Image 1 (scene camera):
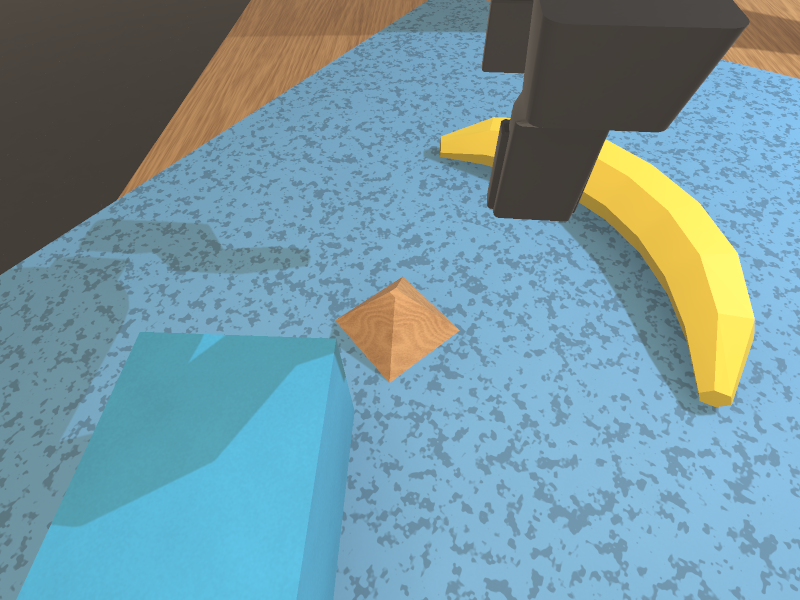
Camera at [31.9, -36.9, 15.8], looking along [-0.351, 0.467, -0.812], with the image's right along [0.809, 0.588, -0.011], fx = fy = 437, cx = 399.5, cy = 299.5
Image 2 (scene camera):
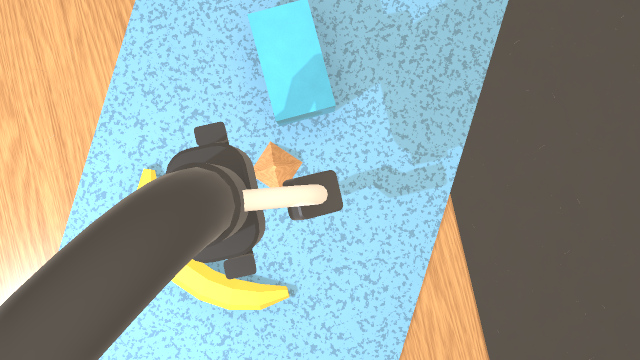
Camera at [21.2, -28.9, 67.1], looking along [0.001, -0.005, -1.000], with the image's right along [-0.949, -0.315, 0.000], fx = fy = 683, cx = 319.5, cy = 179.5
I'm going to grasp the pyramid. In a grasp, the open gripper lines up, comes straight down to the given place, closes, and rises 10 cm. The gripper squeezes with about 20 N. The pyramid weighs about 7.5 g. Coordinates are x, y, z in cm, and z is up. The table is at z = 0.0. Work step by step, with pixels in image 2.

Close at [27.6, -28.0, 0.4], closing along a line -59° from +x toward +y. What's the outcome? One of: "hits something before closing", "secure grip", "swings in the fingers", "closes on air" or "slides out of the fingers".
Open fingertips: [248, 140] and [261, 202]
Their height above the table: 0.4 cm
Way in: clear.
The fingers overlap it by 1.1 cm from their tips.
They meet a corner or a slope.
That's too steep for friction to hold.
Answer: slides out of the fingers
